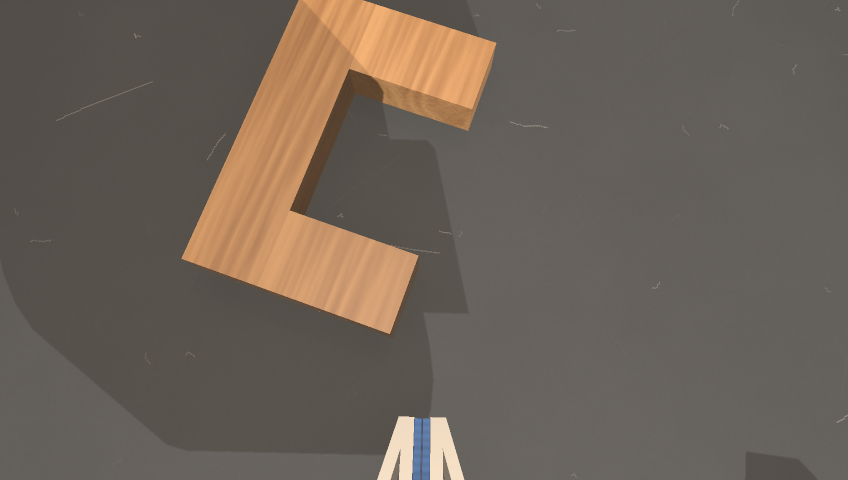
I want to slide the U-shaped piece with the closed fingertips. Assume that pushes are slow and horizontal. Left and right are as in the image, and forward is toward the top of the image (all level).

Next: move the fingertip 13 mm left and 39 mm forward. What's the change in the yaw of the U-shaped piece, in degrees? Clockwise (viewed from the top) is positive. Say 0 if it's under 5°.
0
